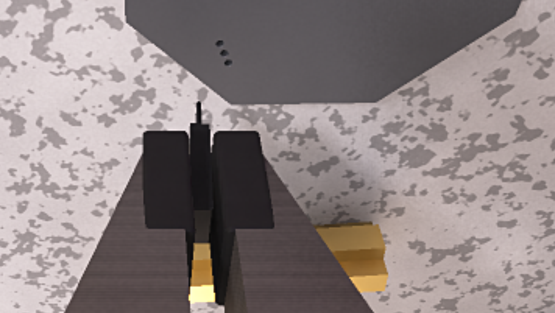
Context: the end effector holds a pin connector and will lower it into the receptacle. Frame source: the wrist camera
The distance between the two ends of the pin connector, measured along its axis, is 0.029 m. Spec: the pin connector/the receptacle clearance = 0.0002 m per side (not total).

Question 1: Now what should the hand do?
Swing the pin connector's back end 2 degrees right and 3 degrees to the far side, pivoting on its tip. Turn it 24 degrees counterclockwise, as seen from its back end. Shift the pin connector 6.4 mm right and 7.2 mm to the near side. Then guide it straight in.
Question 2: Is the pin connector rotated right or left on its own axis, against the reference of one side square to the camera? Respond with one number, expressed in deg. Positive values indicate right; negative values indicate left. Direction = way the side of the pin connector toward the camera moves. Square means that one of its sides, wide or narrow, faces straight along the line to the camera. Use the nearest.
+4
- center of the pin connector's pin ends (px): (197, 113)
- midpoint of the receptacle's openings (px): (224, 53)
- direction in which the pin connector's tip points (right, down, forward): [0.05, -0.64, 0.76]
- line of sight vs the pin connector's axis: 39 degrees
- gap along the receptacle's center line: 8.3 mm
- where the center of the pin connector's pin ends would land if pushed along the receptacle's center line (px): (195, 85)
